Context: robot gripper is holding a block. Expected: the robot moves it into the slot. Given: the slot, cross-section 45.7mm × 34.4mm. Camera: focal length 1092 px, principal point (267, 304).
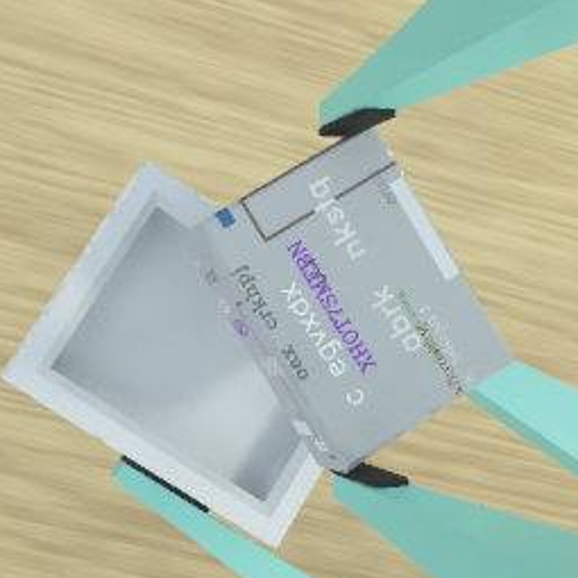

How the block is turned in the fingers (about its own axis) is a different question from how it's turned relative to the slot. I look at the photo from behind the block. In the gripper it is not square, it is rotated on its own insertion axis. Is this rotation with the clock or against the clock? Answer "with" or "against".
against
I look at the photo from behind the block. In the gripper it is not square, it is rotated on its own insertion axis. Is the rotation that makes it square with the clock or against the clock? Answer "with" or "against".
with
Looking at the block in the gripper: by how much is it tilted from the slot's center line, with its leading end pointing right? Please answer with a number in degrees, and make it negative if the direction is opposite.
4
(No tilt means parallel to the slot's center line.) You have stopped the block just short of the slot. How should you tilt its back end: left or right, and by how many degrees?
Right, 4°
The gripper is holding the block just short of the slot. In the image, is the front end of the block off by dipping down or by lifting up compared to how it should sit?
down
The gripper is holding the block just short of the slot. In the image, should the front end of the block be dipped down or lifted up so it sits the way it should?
up
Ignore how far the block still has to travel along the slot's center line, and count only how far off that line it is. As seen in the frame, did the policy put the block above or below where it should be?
Above
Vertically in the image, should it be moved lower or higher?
Lower
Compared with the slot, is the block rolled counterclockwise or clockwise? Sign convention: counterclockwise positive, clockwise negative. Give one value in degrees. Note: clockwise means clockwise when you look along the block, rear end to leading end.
-26
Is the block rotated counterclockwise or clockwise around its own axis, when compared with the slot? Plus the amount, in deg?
26° clockwise
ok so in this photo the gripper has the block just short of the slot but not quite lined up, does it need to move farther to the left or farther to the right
farther to the left
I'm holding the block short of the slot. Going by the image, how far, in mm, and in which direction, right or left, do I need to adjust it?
18 mm, left
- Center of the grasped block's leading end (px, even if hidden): (329, 304)
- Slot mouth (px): (212, 355)
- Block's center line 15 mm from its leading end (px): (351, 296)
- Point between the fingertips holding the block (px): (338, 299)
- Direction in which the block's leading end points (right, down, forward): [-0.18, 0.08, 0.98]
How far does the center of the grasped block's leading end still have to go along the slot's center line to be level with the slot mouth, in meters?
Hard to tell when looking along the axis: roughly 0.000 to 0.018 m. A look from the side would settle it.
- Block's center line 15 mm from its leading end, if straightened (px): (358, 300)
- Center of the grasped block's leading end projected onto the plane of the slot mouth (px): (307, 307)
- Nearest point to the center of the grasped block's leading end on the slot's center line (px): (229, 355)
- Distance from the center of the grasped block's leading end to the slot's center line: 0.020 m
